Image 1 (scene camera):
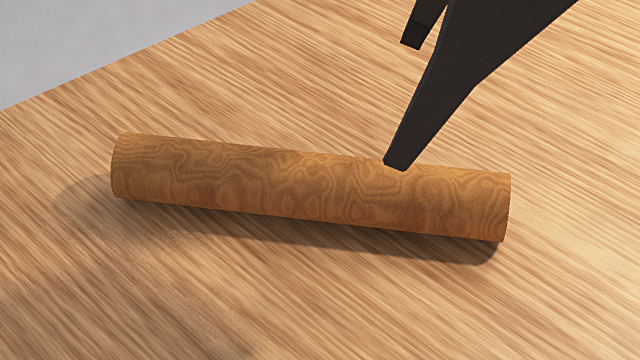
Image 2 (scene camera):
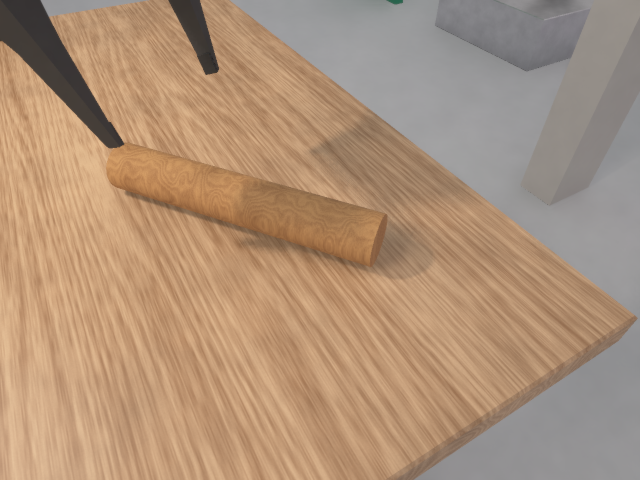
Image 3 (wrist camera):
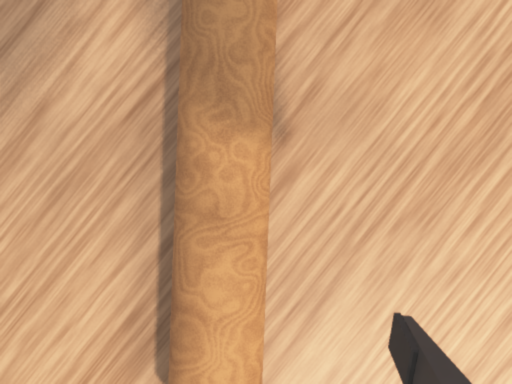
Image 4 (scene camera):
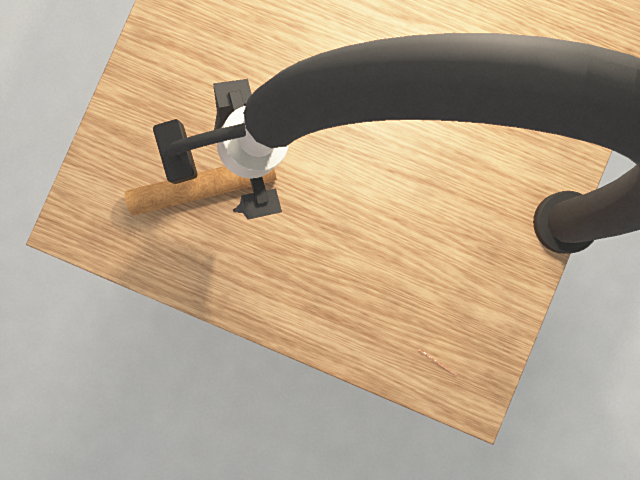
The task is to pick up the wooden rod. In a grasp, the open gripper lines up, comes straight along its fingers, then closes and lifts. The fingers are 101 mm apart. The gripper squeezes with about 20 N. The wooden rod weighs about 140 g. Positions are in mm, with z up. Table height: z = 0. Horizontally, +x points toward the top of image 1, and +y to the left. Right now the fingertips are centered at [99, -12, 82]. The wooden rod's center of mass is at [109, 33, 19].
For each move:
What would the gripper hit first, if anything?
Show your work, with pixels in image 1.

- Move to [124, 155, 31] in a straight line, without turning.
Path of the gripper's tip: [402, 100] to [85, 148]
Height above the table: 82 mm to 31 mm
Nothing is in the way.
Answer: Nothing
